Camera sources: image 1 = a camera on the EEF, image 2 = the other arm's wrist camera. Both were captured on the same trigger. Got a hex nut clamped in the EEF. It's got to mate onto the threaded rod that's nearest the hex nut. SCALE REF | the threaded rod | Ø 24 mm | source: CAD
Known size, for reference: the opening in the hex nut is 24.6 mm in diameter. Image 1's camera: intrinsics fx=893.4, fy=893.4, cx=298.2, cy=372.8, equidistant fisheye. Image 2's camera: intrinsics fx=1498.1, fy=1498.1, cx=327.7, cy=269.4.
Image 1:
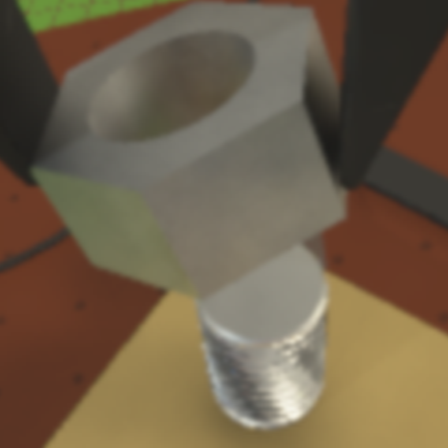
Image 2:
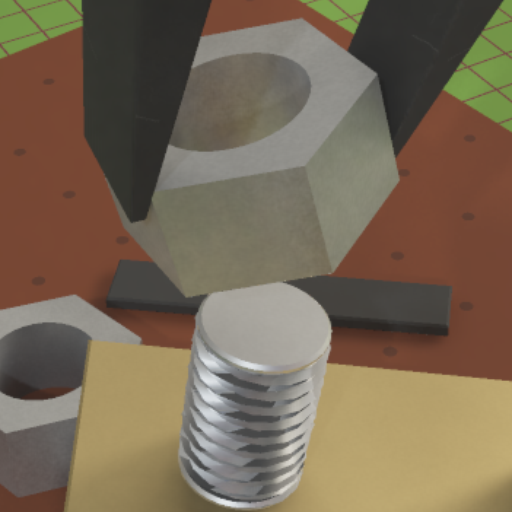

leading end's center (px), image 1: [222, 189]
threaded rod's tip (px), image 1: [261, 285]
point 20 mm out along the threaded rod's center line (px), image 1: [256, 216]
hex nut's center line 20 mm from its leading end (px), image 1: [171, 85]
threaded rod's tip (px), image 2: [265, 320]
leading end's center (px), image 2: [260, 205]
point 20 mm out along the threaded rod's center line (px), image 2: [281, 230]
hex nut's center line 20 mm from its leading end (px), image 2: [230, 102]
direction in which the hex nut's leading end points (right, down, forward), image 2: [0.19, 0.74, 0.65]
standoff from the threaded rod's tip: 26.5 mm
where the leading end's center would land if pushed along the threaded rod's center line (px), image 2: [240, 328]
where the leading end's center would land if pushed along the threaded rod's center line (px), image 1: [233, 284]
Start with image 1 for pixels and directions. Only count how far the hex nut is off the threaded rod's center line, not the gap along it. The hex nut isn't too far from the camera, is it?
Yes, it is.
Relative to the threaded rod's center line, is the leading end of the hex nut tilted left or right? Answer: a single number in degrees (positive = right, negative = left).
+16
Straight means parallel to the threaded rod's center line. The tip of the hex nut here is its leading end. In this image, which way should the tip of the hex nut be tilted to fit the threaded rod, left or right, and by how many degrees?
Left, 16 degrees
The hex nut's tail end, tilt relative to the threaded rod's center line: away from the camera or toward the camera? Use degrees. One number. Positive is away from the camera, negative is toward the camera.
+12
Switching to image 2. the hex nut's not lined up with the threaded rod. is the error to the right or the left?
to the left
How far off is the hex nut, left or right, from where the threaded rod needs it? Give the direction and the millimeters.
3.9 mm left
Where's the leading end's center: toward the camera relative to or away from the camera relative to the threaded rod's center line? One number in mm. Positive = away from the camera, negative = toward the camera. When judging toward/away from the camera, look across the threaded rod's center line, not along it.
-2.9
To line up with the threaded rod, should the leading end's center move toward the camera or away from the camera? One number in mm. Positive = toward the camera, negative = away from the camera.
-2.9
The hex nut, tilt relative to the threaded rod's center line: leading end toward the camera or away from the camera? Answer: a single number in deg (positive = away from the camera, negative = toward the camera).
+3
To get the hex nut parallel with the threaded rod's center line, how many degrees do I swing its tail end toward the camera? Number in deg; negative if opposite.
-3
